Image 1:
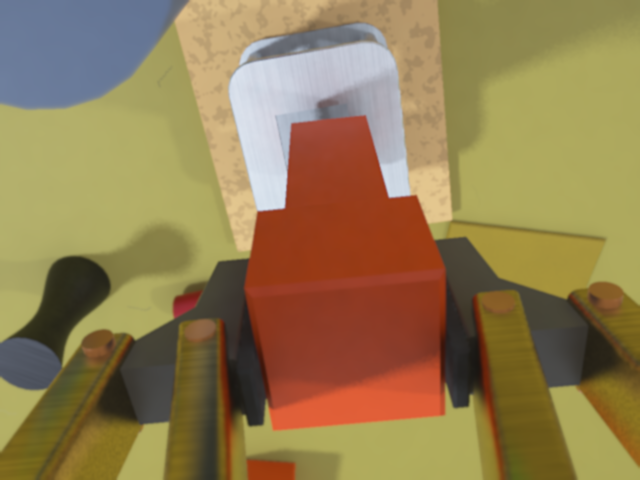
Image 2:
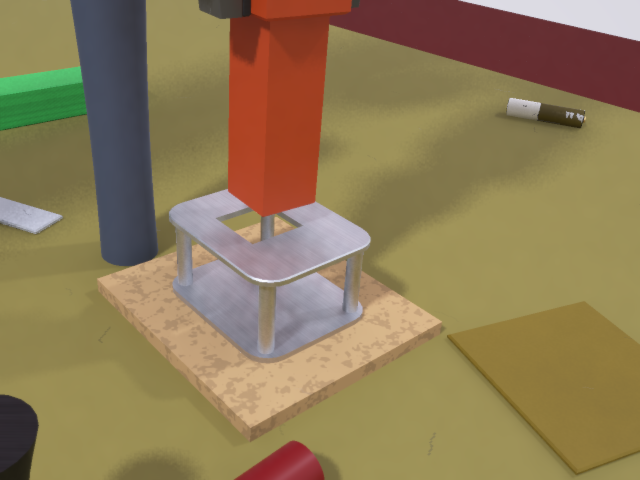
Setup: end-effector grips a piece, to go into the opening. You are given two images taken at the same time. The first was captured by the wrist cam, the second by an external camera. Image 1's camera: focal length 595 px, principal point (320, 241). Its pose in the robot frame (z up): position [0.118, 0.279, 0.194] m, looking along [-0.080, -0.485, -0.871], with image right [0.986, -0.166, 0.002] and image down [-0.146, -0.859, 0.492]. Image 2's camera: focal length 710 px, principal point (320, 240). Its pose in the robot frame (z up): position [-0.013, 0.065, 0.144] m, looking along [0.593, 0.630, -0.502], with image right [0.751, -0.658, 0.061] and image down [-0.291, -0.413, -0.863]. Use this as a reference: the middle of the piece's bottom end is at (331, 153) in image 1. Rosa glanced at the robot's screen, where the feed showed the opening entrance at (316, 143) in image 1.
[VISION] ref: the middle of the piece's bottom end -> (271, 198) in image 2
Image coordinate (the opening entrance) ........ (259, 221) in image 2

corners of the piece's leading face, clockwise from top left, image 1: (292, 124), (364, 116), (368, 182), (301, 188)
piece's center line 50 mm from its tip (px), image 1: (340, 245)
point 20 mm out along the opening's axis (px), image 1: (316, 171)
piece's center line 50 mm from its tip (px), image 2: (278, 37)
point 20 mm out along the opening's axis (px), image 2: (260, 164)
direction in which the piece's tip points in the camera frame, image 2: [-0.07, 0.87, 0.49]
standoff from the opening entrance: 8 mm
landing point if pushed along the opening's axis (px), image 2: (270, 219)
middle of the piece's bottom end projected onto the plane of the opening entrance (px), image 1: (331, 143)
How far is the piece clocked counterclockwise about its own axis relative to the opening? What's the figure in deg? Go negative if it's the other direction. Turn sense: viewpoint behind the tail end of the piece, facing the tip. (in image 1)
-4
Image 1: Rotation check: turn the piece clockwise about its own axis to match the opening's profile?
no
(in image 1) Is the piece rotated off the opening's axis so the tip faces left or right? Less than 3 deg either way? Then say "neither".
neither
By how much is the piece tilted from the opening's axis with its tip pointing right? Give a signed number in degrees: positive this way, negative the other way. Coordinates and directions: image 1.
-1
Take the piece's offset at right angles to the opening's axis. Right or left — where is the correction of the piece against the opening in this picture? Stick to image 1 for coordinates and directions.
Left
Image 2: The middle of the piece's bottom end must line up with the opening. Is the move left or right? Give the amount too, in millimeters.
left, 4 mm
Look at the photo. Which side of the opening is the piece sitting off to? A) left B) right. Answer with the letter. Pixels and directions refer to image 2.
B
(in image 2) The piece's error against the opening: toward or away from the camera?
Away
